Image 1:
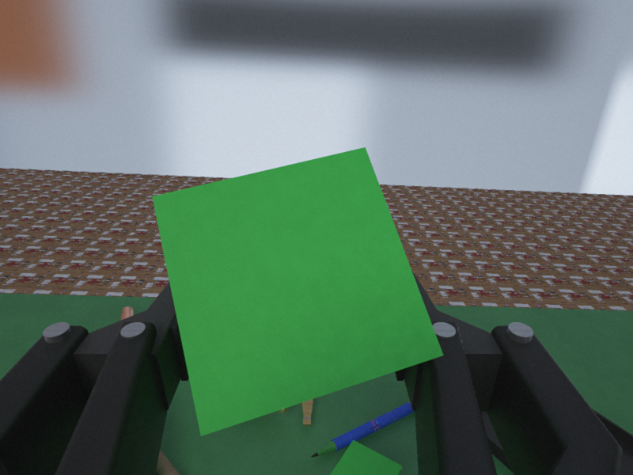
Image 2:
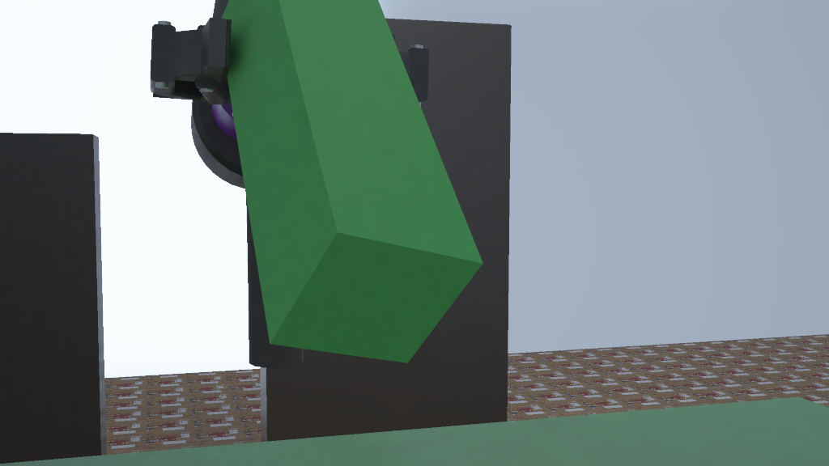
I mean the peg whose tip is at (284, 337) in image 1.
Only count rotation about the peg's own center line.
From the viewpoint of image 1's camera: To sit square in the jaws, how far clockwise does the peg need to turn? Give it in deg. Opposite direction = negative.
16.9

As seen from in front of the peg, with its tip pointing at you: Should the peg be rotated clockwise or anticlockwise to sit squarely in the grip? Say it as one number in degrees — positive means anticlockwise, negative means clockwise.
16.9

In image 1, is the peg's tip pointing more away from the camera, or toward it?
Away

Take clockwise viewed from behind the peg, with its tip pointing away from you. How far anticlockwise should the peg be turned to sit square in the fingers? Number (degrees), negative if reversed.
-16.9

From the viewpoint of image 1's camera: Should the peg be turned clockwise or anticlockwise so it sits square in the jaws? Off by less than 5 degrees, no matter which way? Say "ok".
Clockwise
